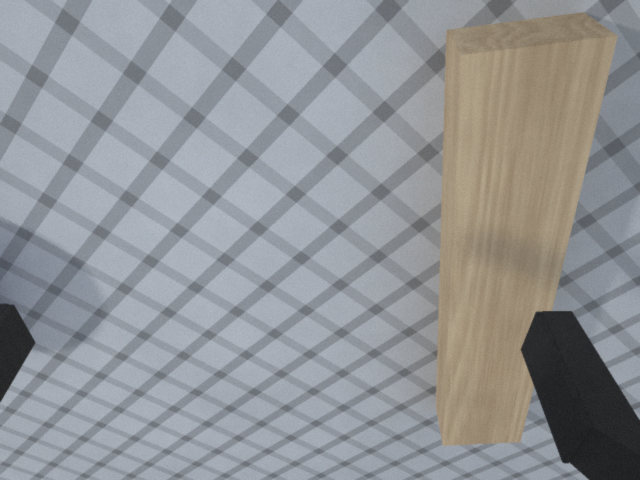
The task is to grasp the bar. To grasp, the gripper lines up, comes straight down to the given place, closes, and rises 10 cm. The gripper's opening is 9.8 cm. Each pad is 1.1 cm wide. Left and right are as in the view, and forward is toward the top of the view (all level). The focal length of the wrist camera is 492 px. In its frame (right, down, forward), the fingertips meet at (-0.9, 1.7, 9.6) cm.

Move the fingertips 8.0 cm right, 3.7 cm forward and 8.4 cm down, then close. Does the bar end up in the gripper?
No
